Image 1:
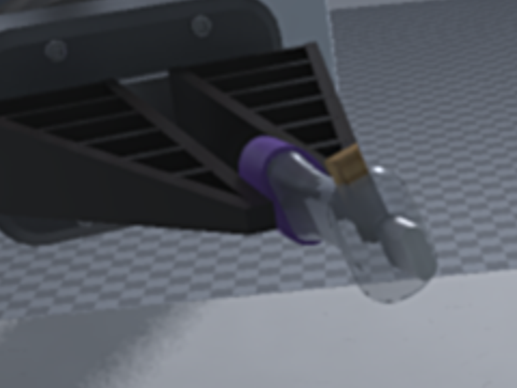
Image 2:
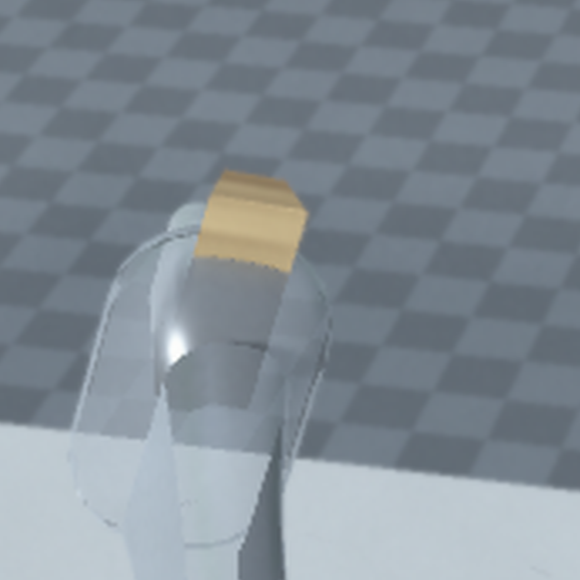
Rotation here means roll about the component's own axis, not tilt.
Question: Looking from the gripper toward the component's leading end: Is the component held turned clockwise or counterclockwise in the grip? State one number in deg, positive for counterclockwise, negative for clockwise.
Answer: -17
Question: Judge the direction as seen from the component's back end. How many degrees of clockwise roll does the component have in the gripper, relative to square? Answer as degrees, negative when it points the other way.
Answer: 17
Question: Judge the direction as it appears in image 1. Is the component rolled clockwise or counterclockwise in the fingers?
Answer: counterclockwise
